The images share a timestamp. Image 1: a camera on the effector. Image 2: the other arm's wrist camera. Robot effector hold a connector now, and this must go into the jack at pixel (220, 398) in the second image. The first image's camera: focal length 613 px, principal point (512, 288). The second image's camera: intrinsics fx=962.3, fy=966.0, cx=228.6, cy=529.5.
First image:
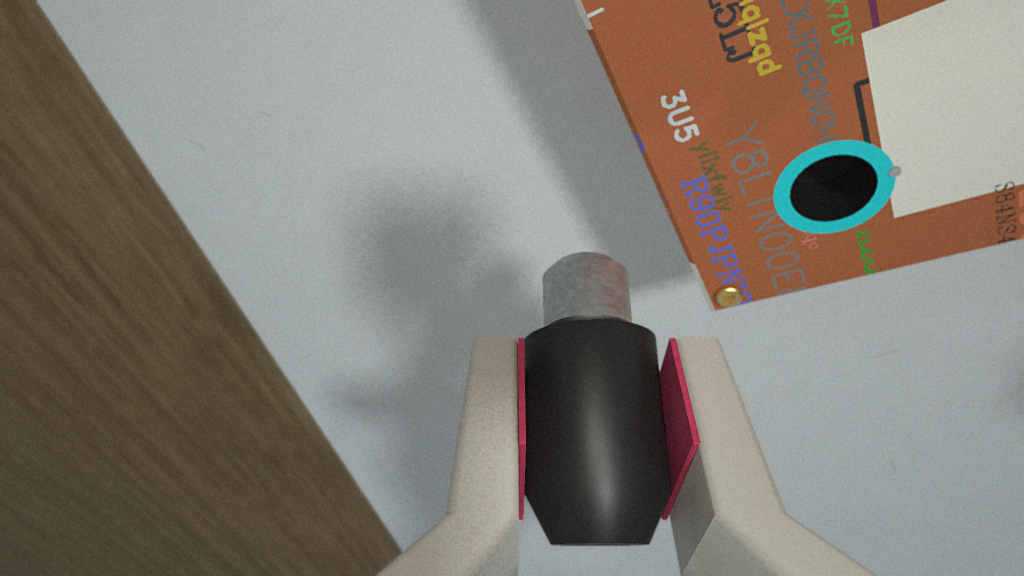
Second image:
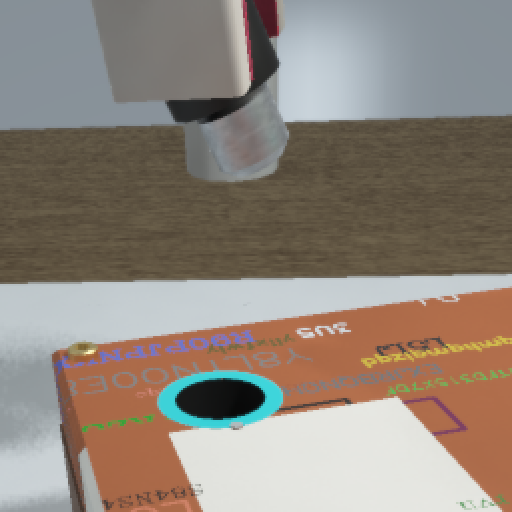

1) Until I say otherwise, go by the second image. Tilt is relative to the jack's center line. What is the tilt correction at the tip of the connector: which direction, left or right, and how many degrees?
Left, 24°
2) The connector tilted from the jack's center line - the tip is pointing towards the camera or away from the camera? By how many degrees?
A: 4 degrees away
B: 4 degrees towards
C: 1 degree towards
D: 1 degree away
A
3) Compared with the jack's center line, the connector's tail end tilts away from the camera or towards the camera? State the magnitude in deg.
Towards, 4 degrees
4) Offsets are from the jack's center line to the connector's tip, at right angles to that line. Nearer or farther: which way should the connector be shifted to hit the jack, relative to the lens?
Nearer
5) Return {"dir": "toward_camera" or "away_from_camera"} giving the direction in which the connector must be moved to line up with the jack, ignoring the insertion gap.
{"dir": "toward_camera"}
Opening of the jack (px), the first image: (832, 189)
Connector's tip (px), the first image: (584, 265)
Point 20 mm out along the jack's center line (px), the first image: (858, 256)
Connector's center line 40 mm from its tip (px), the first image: (597, 514)
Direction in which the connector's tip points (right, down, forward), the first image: [0.00, -0.91, 0.41]
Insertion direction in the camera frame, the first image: [0.17, -0.67, 0.72]
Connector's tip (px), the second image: (259, 162)
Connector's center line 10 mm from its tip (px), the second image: (235, 112)
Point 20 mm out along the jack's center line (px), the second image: (215, 282)
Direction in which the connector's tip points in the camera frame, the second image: [0.44, 0.70, 0.55]
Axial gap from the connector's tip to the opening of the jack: 26.8 mm
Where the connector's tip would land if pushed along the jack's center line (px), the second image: (261, 298)
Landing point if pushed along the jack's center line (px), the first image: (595, 180)
